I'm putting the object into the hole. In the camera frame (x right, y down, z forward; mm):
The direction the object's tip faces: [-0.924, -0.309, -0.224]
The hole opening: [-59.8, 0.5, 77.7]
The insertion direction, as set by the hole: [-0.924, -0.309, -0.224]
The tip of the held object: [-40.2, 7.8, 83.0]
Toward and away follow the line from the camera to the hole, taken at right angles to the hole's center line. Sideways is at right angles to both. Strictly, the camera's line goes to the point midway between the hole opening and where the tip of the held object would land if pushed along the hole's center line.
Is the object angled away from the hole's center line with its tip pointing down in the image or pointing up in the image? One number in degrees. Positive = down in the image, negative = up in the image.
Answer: 0

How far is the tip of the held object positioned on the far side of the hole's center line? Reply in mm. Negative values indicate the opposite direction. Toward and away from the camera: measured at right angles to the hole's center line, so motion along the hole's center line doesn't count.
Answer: 0.7

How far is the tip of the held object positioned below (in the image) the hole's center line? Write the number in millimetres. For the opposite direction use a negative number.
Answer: 0.6
